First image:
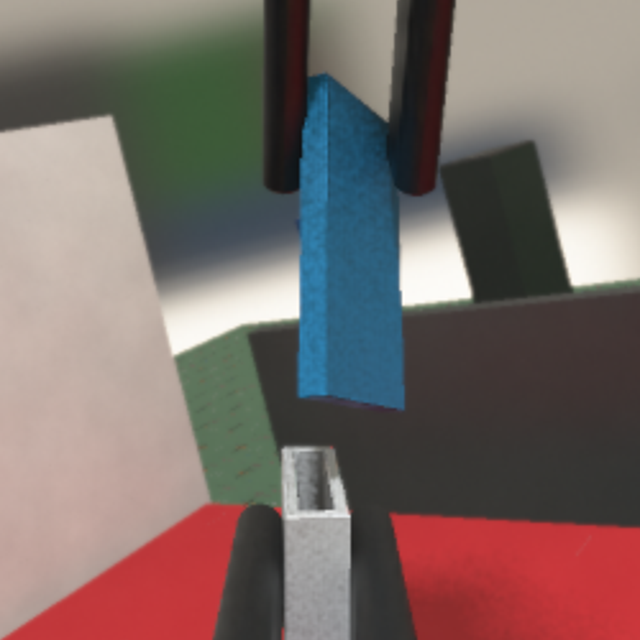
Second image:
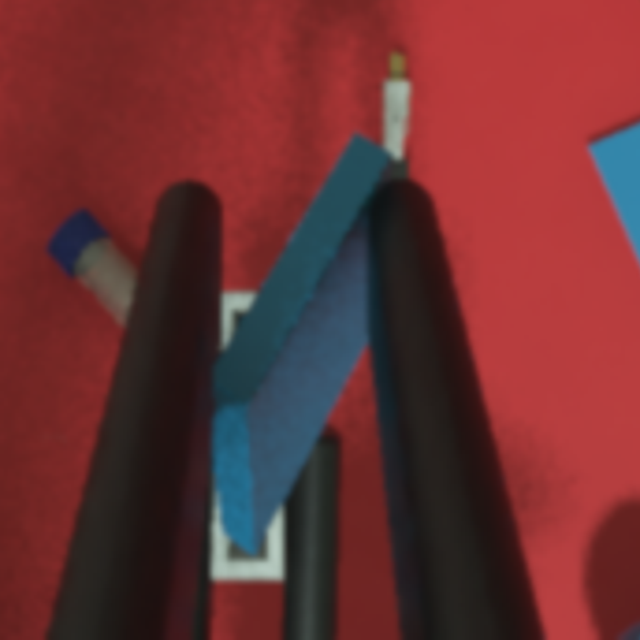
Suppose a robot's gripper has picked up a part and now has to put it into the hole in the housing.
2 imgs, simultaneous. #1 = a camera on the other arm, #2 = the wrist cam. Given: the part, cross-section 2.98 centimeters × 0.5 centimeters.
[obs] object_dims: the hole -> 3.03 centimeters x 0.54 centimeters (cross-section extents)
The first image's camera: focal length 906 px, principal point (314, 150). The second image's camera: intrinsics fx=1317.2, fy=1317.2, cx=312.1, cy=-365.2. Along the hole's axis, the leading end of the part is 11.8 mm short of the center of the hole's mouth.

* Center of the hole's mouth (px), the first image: (312, 477)
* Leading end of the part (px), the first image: (355, 404)
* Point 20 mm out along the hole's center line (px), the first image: (312, 356)
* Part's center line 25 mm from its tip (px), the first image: (354, 259)
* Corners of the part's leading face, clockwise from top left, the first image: (298, 397), (326, 396), (404, 411), (379, 412)
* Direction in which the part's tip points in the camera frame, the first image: [-0.01, 0.94, -0.35]
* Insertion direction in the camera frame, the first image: [0.00, 1.00, -0.03]
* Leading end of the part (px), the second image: (299, 430)
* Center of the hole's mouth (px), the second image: (249, 428)
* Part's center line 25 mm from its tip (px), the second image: (301, 362)
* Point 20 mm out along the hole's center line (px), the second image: (241, 436)
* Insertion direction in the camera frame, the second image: [0.00, 0.48, 0.88]
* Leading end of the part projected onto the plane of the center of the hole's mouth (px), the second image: (300, 426)
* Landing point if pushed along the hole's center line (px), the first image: (355, 475)

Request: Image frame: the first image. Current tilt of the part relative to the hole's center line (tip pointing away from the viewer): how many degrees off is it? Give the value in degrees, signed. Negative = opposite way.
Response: -19

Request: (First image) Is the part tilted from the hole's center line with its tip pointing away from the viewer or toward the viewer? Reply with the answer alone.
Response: Toward

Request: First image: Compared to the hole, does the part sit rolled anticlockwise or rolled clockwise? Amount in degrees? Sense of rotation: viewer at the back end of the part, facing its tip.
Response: 32° clockwise

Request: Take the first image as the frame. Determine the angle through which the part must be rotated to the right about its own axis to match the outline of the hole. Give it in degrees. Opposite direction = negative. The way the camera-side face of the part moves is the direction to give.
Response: 32

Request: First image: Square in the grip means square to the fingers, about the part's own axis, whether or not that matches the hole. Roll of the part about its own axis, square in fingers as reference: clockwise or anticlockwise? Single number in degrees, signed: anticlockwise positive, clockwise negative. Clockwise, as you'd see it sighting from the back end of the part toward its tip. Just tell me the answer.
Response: -31
